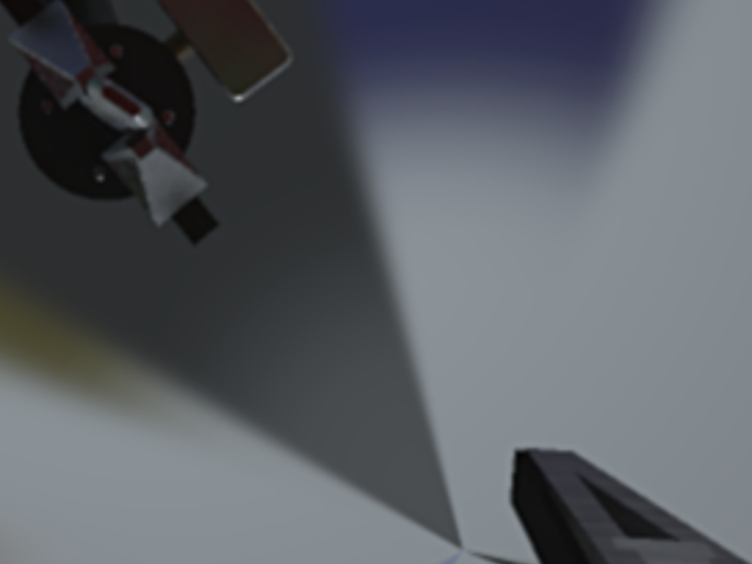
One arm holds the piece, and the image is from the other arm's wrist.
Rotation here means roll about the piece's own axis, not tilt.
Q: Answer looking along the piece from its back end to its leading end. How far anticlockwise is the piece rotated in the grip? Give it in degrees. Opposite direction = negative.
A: -17
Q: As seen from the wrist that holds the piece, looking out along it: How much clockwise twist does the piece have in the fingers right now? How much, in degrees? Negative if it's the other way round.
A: 17
